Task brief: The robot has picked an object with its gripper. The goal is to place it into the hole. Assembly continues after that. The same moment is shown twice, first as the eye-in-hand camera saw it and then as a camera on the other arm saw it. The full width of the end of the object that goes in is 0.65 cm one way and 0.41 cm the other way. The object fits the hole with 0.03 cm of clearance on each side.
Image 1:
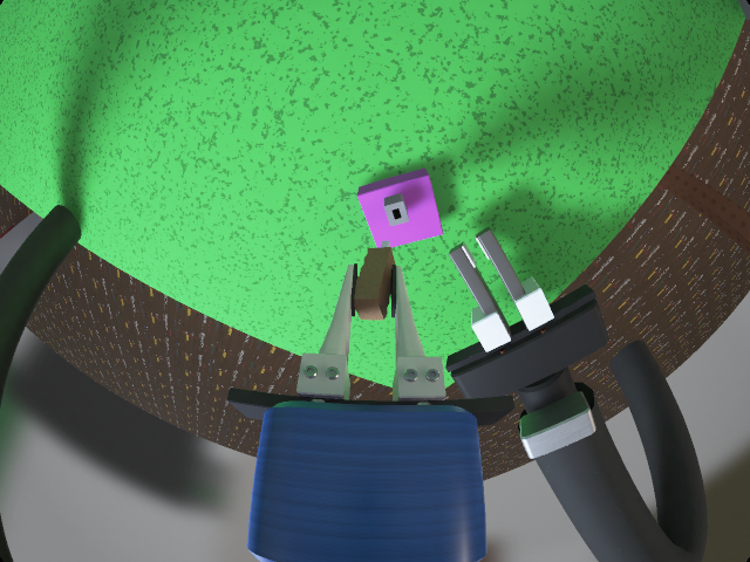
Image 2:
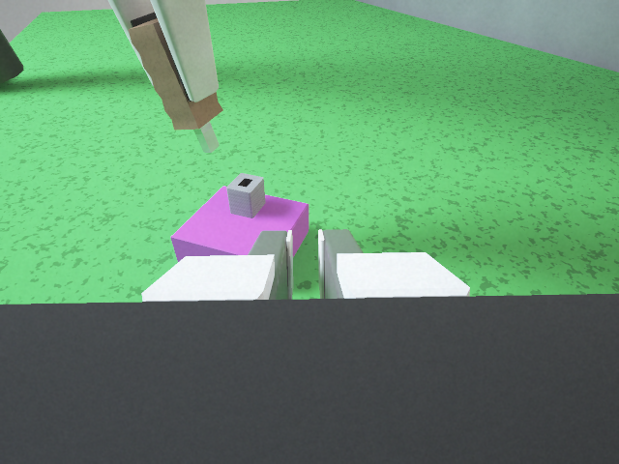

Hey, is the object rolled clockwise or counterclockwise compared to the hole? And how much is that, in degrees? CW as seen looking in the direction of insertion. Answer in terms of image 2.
Hard to tell from this view: probably between 23° clockwise and 6° counterclockwise. I'd look again from closer, or from another side.
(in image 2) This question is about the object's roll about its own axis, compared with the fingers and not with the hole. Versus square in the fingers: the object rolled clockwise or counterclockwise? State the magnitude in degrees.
Can't tell exactly from this view: probably between 0° and 29° counterclockwise. I'd look again from closer, or from another side.
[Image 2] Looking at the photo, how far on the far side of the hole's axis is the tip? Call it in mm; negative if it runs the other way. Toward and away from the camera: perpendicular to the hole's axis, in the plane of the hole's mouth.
-2.1
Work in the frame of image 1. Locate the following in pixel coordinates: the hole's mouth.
(396, 214)
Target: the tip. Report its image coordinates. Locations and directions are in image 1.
(386, 244)
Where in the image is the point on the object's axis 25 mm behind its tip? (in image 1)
(378, 272)
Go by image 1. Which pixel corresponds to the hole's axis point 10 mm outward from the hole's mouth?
(397, 220)
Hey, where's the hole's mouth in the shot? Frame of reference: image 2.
(245, 182)
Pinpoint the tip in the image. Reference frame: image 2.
(212, 149)
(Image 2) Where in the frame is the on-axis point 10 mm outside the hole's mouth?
(243, 163)
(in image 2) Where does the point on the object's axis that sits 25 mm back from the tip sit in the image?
(187, 93)
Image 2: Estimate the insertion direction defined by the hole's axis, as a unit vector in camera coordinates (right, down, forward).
[0.00, 0.78, 0.62]
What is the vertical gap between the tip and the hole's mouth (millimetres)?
19.6
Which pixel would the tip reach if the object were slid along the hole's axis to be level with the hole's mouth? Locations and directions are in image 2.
(218, 187)
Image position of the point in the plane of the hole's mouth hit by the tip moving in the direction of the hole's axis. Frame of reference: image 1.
(386, 229)
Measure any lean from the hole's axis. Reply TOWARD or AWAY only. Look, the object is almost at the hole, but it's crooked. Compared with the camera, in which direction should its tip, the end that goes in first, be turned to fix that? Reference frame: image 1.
AWAY
